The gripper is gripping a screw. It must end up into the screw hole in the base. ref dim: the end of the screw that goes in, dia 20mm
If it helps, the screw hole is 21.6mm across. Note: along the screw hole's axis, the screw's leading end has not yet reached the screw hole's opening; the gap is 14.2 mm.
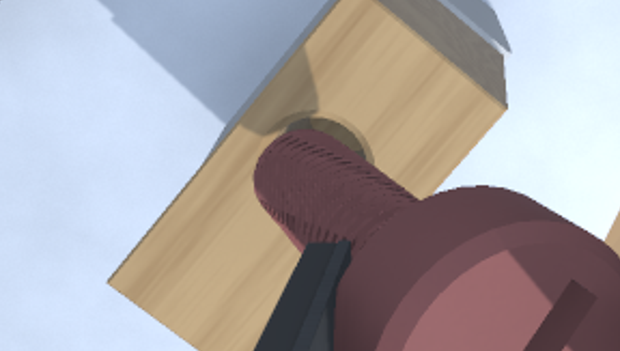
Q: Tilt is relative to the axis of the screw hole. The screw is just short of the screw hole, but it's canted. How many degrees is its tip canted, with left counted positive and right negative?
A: +28°
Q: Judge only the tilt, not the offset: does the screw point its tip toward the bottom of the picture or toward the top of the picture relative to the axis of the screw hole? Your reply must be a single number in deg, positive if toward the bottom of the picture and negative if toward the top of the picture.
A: 0
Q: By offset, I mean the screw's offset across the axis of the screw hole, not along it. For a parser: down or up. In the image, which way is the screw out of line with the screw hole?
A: up
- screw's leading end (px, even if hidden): [301, 174]
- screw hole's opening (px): [315, 168]
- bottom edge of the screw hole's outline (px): [317, 215]
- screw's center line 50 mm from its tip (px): [398, 264]
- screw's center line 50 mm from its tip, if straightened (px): [235, 278]
